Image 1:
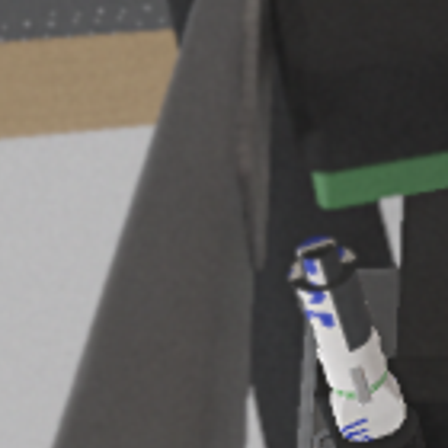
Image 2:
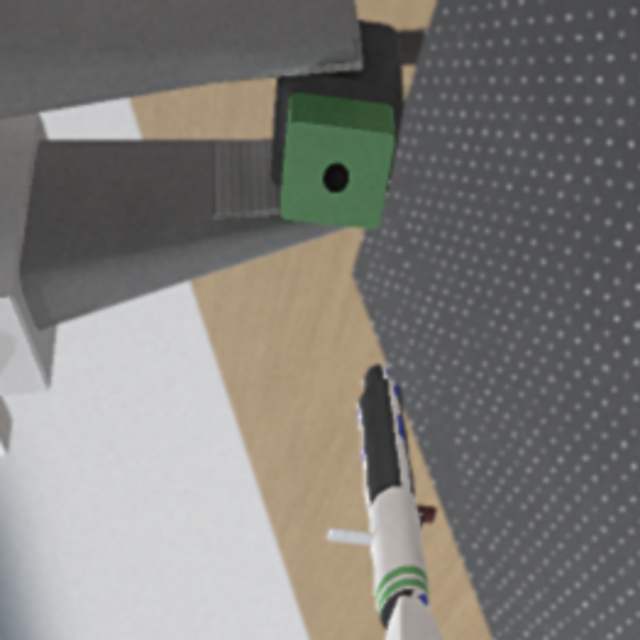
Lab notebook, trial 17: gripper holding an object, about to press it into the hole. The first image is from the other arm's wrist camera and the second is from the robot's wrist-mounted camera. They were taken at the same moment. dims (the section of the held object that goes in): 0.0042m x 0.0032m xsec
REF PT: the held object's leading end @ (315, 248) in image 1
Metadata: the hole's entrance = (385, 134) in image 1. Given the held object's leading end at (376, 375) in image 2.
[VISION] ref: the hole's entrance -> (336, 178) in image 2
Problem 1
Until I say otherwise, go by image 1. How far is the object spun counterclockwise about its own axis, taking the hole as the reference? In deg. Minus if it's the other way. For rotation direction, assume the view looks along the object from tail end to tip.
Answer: -5.0

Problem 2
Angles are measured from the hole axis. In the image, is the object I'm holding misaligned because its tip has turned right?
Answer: No

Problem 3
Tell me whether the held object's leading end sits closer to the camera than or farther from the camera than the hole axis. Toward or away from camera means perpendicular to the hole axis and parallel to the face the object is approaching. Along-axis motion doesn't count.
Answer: Farther

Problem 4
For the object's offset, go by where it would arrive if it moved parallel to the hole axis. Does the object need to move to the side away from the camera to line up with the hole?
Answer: No

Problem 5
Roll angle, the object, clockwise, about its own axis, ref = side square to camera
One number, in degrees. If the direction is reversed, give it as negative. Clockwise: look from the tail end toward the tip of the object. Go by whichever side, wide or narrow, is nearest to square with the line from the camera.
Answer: -1.0

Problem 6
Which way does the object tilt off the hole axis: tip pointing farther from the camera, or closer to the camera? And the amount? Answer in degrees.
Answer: Closer, 2.7 deg

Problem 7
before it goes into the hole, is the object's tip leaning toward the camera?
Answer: yes
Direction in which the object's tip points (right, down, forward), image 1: [-0.11, -0.55, -0.83]
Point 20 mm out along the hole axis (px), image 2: (337, 285)
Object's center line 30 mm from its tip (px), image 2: (399, 570)
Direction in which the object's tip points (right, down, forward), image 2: [-0.08, -0.75, 0.66]
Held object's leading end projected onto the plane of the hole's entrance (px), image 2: (370, 226)
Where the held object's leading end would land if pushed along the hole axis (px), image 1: (302, 98)

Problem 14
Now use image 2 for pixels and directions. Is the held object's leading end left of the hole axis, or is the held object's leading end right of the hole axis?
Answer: Right

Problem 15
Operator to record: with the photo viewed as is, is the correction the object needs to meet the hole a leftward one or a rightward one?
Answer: Leftward
